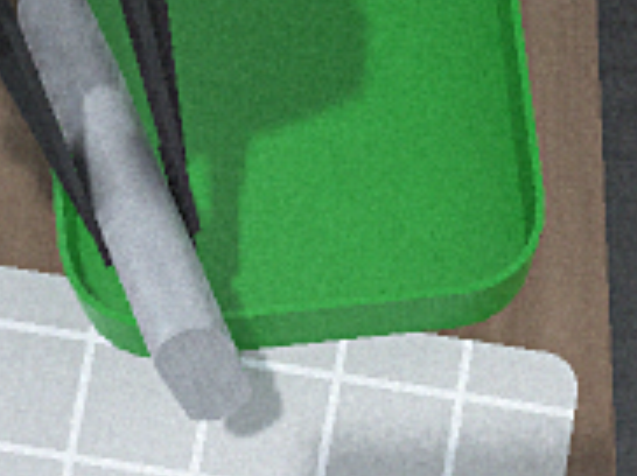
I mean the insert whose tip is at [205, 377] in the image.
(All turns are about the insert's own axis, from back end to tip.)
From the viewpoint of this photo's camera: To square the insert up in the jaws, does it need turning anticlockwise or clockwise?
Clockwise
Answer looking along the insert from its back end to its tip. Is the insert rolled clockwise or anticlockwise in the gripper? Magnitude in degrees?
Clockwise, 7.8 degrees
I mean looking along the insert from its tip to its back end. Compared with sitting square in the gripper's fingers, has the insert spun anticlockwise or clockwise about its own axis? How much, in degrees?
Anticlockwise, 7.8 degrees
